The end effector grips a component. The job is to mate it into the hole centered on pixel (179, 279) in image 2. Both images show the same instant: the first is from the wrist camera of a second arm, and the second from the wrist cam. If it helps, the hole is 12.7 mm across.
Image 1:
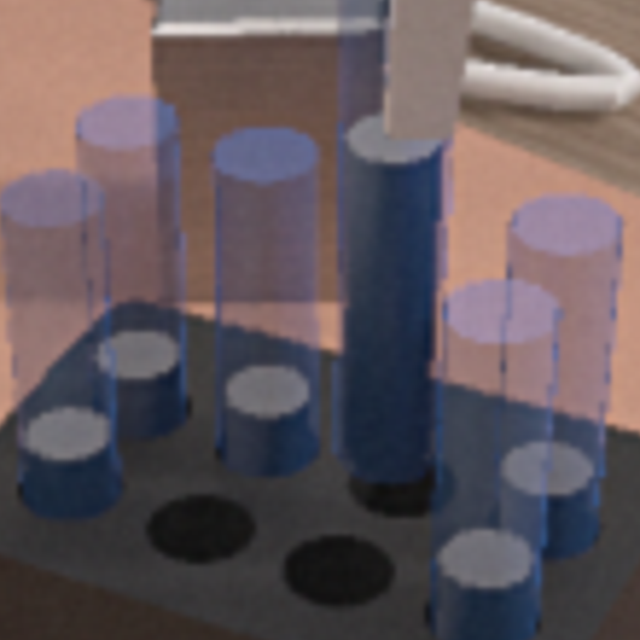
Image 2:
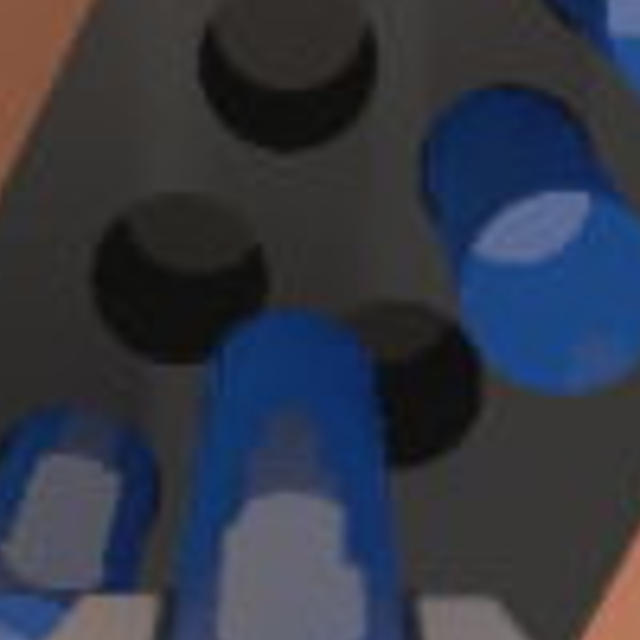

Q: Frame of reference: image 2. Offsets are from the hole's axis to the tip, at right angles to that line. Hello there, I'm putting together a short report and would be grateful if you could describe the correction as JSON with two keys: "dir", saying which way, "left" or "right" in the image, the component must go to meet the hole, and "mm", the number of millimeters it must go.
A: {"dir": "left", "mm": 8}
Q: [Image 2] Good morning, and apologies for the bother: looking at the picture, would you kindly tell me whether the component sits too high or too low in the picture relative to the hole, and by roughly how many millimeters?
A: Too low, by 5 mm
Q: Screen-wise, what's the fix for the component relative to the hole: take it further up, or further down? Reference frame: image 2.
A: Take it further up on the screen.
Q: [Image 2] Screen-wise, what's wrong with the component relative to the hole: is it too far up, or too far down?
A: It's too far down on the screen.
